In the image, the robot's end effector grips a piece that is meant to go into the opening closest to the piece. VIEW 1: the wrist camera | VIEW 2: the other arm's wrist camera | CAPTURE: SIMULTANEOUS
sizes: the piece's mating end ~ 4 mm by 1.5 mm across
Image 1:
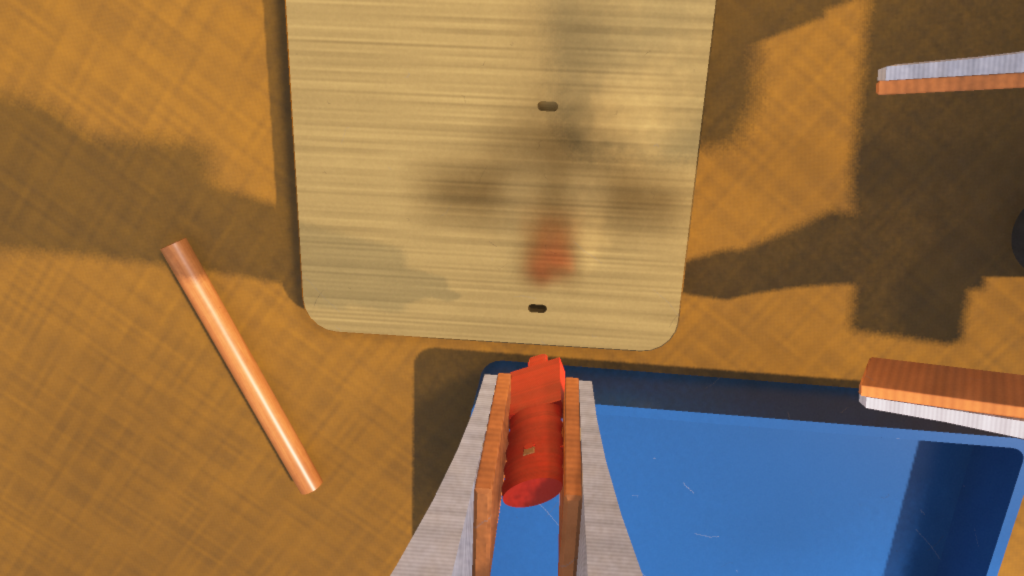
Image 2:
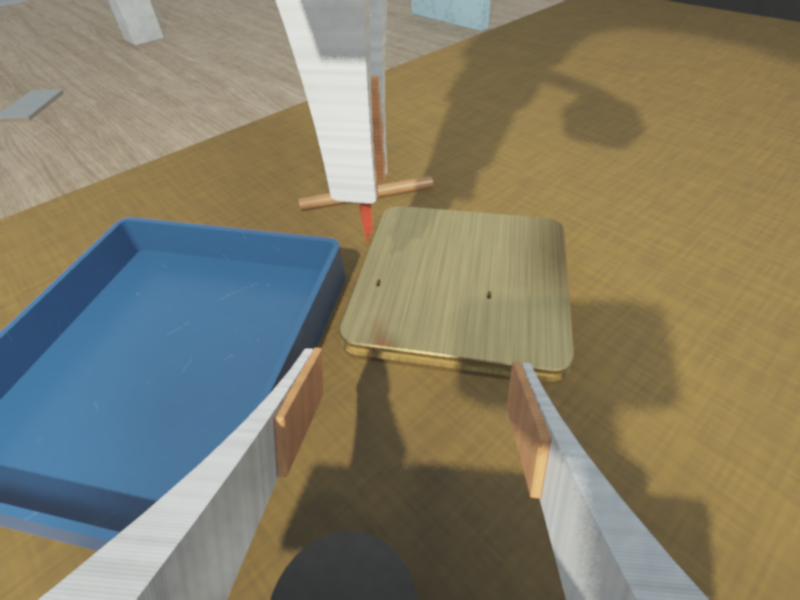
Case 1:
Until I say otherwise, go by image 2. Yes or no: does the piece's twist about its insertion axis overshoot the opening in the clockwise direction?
No
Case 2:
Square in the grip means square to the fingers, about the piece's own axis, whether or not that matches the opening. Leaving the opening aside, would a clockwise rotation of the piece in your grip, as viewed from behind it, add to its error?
No
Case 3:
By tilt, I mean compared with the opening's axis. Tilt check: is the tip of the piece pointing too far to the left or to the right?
left
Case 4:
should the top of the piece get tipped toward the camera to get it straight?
no
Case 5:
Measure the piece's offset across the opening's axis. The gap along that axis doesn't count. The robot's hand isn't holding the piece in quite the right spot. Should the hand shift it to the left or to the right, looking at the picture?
It should shift it to the right.
